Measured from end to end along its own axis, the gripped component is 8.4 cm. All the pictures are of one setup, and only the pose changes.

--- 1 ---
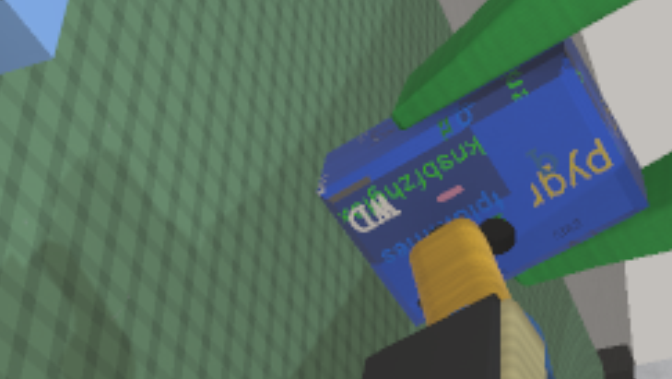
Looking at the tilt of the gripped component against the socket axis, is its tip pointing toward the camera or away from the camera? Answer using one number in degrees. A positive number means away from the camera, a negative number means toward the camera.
6.4
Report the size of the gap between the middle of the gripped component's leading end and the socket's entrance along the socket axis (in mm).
1 mm

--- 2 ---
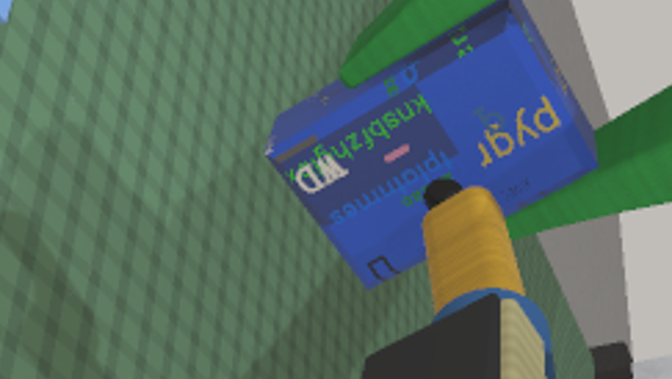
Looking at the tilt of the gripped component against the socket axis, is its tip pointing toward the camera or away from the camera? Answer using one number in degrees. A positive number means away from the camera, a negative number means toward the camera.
1.7
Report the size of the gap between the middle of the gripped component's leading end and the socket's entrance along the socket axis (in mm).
3 mm

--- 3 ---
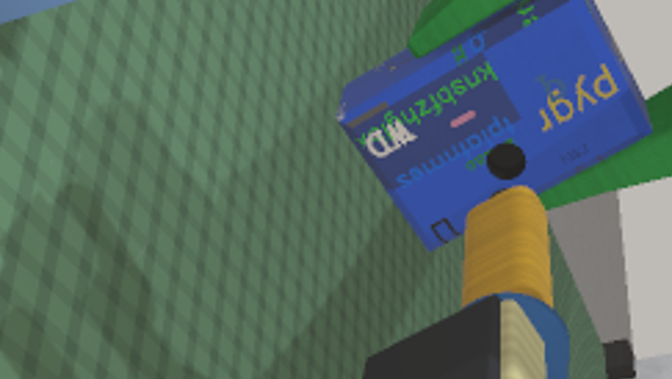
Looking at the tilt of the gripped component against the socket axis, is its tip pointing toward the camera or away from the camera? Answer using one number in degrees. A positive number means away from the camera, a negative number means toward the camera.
0.0
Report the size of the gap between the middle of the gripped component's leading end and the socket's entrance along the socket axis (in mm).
16 mm

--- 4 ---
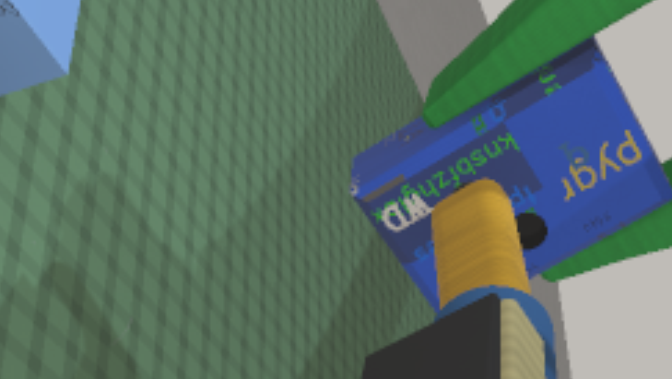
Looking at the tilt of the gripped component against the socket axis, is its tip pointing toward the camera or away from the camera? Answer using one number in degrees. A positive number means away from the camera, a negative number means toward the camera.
-2.6
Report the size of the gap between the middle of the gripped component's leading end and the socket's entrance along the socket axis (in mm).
3 mm

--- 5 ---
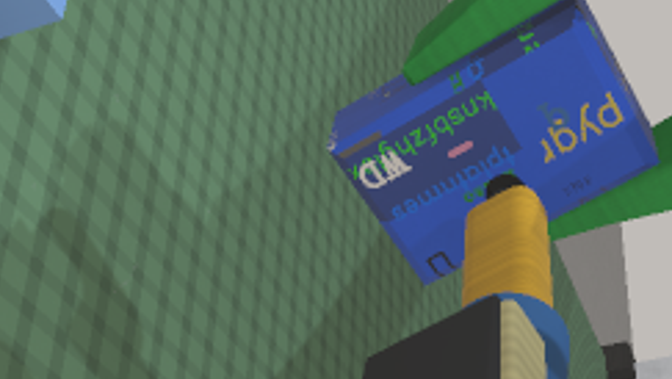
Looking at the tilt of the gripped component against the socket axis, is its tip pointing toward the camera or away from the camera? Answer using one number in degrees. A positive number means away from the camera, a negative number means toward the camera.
0.0
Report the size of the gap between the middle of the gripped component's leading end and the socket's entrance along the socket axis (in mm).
4 mm
